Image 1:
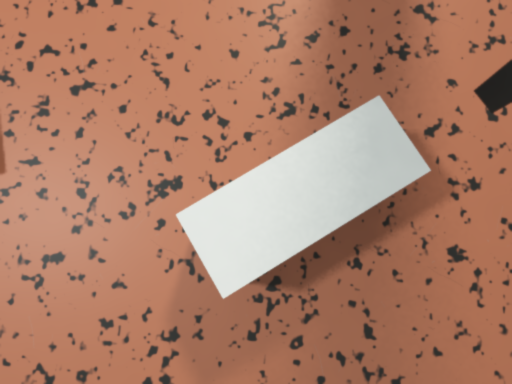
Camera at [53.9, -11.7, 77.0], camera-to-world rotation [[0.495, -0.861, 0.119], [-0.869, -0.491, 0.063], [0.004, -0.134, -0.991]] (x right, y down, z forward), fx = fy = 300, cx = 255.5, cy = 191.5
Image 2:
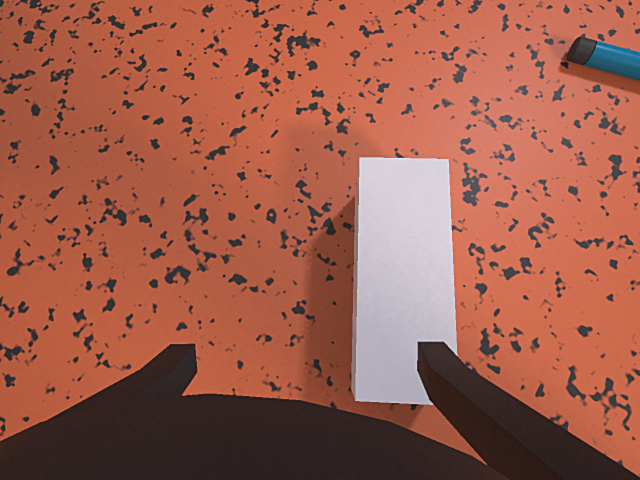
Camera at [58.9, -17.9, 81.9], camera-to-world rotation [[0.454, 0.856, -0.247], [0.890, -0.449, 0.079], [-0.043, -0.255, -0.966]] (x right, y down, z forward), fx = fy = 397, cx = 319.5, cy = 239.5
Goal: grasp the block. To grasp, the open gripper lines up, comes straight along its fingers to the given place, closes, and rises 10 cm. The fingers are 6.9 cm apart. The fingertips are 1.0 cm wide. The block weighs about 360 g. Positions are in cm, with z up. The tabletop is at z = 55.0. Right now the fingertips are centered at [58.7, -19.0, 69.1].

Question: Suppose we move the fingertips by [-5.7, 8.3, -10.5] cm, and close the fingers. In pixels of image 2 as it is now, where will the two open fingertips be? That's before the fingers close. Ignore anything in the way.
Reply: [342, 204] and [454, 201]

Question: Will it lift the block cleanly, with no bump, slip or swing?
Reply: Yes.
